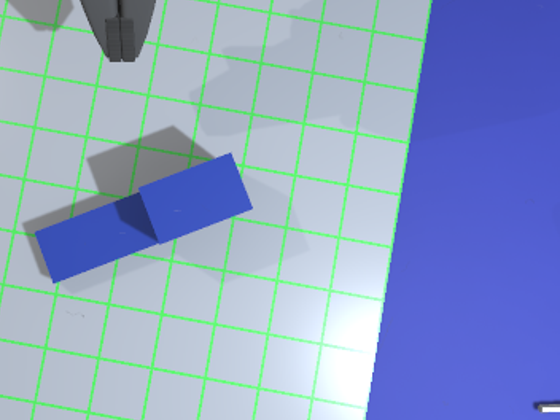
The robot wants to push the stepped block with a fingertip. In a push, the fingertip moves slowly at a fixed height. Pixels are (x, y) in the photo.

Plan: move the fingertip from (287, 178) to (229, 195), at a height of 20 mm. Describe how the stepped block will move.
It slides along with almost no turn.
